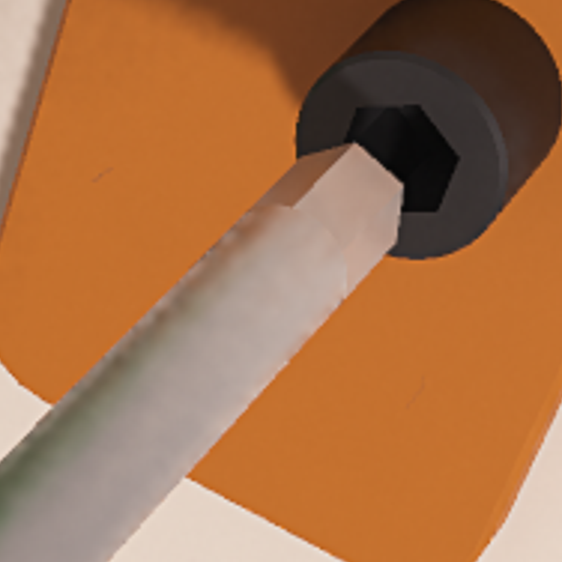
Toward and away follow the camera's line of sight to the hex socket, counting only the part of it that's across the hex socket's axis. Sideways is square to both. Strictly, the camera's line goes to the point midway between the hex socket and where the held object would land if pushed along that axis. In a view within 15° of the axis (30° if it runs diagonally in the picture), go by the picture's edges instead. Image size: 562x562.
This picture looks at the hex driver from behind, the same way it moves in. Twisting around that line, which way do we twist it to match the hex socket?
Clockwise.

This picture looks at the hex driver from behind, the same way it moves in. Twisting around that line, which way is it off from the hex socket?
Counterclockwise.

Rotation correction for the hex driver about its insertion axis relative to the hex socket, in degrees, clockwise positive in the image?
+12.8
